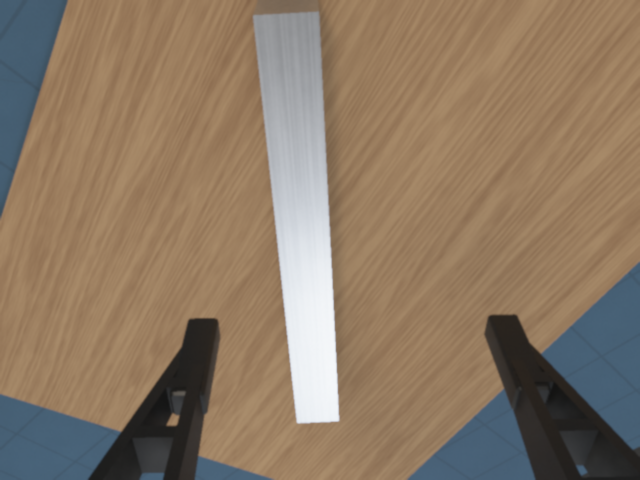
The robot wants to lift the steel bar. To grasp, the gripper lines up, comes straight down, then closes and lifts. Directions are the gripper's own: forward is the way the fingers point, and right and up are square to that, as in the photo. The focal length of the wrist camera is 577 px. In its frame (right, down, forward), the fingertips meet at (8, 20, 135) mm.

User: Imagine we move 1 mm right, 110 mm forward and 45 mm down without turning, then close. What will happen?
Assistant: It's held firmly, and lifts cleanly.

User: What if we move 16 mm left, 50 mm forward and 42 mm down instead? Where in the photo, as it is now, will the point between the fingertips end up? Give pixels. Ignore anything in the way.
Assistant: (292, 317)

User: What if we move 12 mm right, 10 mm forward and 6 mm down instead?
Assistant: (395, 317)
